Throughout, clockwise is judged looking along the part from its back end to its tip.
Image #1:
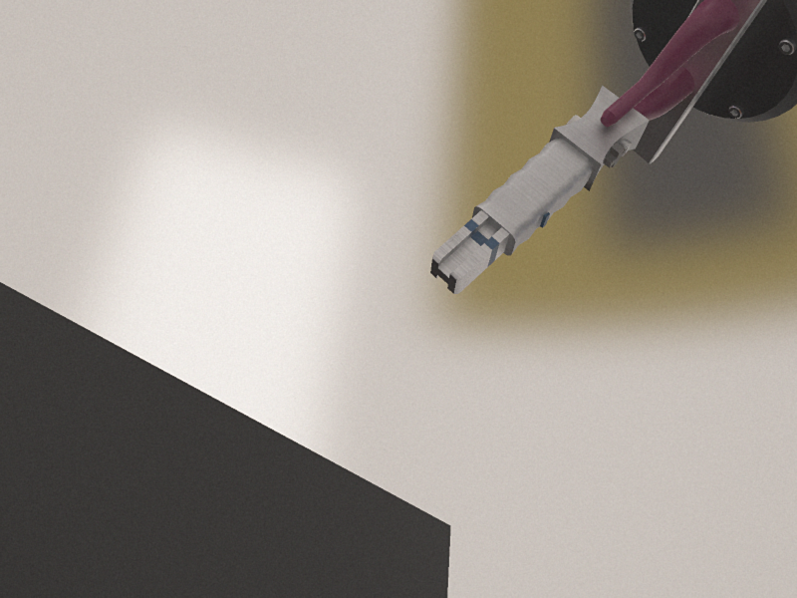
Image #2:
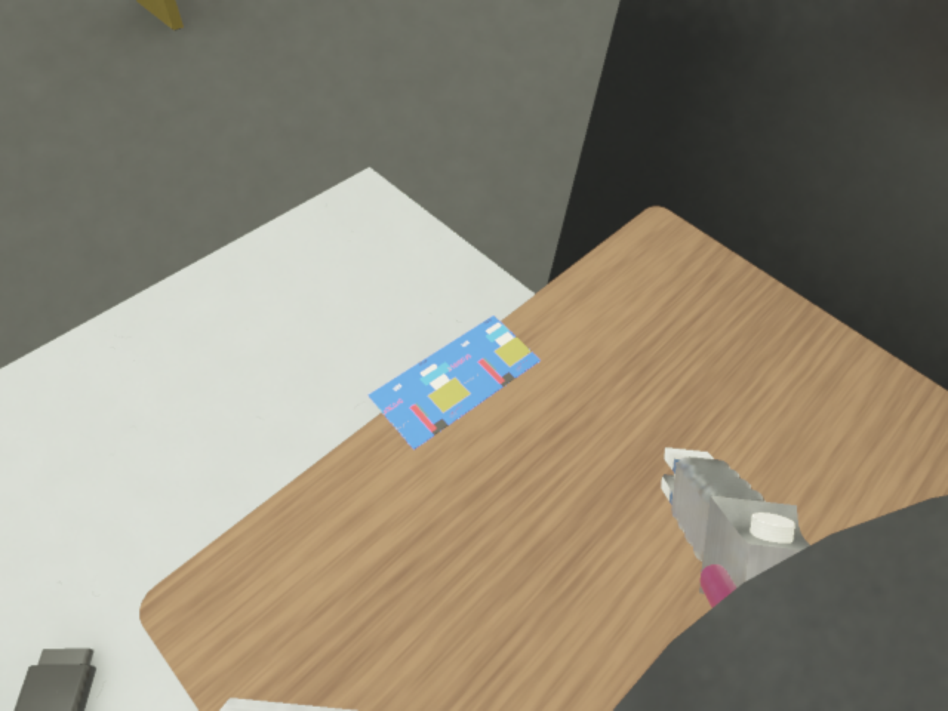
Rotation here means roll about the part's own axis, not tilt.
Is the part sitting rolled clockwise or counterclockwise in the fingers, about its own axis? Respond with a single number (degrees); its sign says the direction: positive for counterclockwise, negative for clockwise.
-4
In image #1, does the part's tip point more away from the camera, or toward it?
Toward
